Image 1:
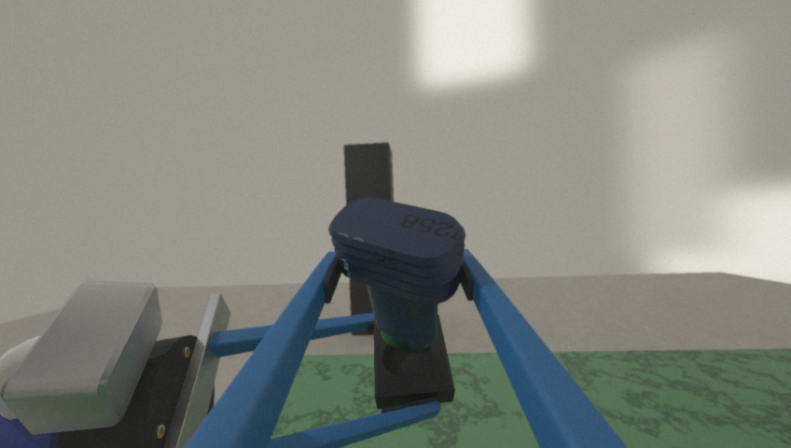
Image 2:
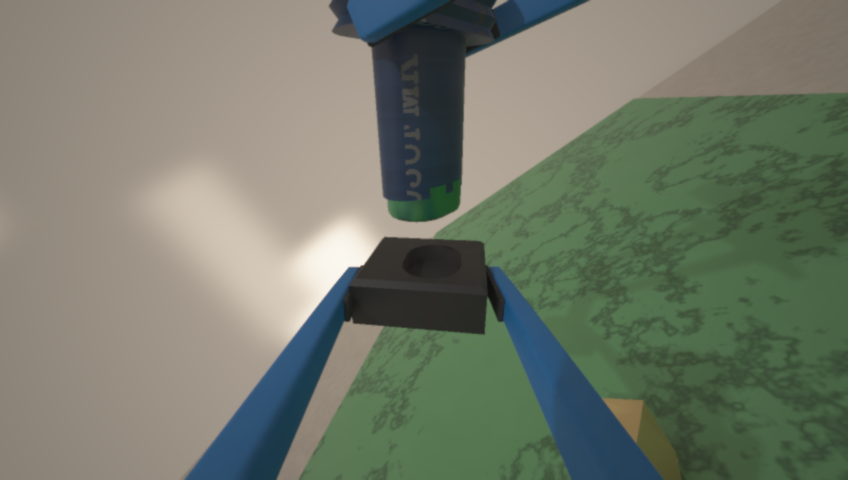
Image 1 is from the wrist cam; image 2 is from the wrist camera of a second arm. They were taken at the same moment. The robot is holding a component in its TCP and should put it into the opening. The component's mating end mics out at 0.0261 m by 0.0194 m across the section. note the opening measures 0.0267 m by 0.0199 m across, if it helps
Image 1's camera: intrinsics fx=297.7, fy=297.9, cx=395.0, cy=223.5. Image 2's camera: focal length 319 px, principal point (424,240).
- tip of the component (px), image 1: (406,332)
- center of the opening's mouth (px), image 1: (407,355)
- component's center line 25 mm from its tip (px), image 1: (402,301)
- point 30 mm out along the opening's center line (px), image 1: (406,323)
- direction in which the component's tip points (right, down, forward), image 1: [0.09, 0.77, 0.63]
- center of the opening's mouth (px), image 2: (432,259)
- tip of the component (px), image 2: (425,209)
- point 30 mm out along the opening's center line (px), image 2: (432,173)
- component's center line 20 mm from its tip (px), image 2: (423,146)
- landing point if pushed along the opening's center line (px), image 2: (425,259)
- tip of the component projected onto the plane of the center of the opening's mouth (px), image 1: (407,351)

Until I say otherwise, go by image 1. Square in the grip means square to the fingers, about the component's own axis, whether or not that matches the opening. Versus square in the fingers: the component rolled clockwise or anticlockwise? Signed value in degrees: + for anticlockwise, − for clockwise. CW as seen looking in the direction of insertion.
-26.7

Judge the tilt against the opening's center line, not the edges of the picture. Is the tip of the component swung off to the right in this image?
Yes.

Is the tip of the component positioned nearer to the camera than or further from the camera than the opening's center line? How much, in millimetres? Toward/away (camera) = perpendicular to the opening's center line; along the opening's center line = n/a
2.5 mm further

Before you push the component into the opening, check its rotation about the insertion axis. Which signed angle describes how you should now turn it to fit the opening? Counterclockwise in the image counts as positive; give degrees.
+30.3°
